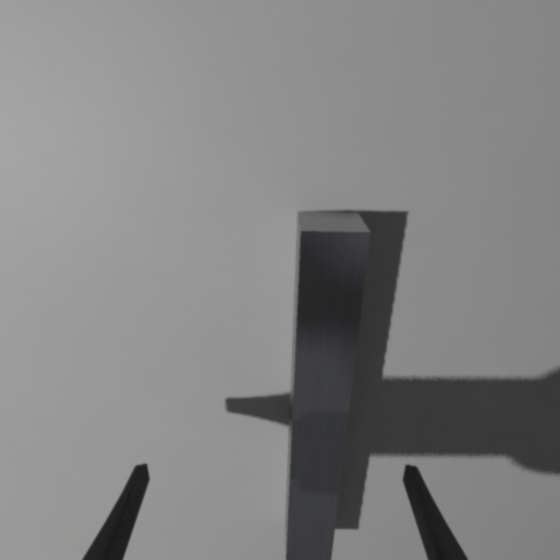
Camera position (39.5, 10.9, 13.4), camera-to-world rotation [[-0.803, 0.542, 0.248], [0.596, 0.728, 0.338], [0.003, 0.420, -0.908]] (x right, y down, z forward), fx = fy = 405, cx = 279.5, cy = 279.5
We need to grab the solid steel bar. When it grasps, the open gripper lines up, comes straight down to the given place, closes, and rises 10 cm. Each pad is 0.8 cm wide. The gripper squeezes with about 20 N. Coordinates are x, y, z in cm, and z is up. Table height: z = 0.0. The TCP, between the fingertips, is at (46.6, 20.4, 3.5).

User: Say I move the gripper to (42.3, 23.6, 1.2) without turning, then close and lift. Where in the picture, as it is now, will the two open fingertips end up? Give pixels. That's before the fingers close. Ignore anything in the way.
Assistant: (302, 423) and (522, 424)

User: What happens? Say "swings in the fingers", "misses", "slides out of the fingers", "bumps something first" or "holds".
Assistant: bumps something first

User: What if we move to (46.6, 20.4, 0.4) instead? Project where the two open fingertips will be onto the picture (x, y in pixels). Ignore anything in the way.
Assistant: (170, 406) and (382, 407)

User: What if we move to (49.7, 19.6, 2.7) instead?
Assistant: (81, 476) and (316, 477)
